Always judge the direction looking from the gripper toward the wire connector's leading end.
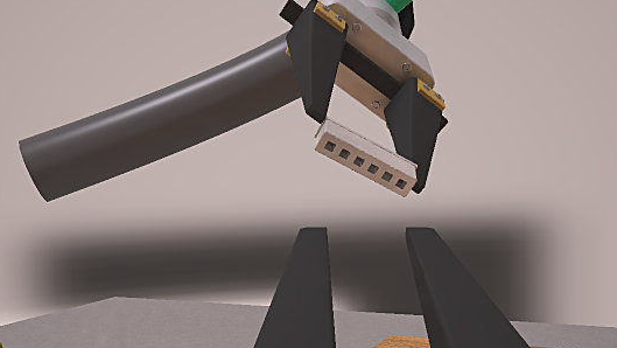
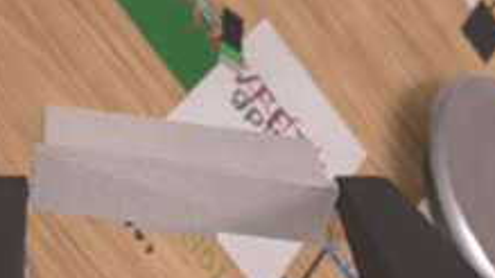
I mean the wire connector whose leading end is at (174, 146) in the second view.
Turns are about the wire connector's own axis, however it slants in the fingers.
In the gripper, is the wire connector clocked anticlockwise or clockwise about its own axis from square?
Clockwise
